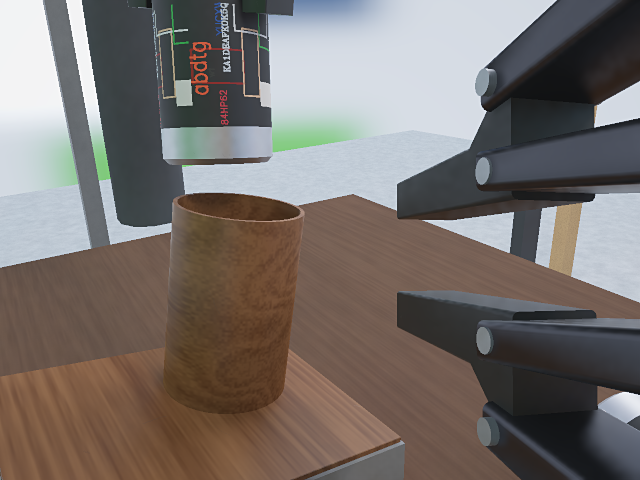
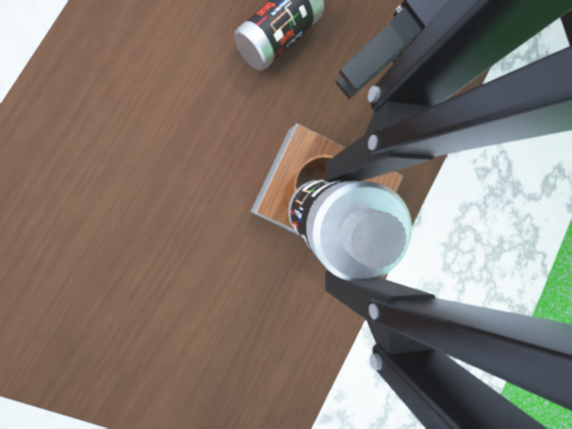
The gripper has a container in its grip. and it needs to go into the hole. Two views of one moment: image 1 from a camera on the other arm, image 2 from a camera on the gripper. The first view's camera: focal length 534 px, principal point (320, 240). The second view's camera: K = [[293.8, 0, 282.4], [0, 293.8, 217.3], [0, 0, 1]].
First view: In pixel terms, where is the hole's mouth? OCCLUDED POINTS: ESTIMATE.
(240, 205)
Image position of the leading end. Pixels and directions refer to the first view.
(219, 162)
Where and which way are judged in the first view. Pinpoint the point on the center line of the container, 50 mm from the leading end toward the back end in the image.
(211, 15)
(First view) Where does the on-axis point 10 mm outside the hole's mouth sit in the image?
(242, 176)
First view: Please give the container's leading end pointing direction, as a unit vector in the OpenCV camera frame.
[0.02, 0.98, 0.18]
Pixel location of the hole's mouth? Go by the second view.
(325, 186)
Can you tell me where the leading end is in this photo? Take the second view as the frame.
(317, 210)
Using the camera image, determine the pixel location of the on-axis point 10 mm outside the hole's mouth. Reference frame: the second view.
(329, 184)
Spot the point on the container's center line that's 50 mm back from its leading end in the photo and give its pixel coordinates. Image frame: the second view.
(340, 221)
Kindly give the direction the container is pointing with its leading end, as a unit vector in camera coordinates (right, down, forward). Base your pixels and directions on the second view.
[-0.10, -0.13, 0.99]
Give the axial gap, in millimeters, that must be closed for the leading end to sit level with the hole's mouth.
11.5 mm
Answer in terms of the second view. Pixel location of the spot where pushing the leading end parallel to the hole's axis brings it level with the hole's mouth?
(314, 211)
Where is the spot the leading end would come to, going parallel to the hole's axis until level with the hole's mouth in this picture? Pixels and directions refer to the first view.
(216, 194)
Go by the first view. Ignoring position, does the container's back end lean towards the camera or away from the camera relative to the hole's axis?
away
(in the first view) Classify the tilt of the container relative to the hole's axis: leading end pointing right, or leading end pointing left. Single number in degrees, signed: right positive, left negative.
7
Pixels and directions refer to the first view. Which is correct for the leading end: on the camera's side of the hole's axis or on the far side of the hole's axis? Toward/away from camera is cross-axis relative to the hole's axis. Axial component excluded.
far side
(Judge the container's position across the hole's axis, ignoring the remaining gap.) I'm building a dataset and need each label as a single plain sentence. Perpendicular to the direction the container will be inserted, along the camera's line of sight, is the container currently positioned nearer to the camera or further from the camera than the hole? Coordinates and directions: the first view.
It is positioned further from the camera.
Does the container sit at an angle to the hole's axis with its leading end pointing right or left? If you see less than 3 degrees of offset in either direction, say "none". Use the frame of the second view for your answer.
none
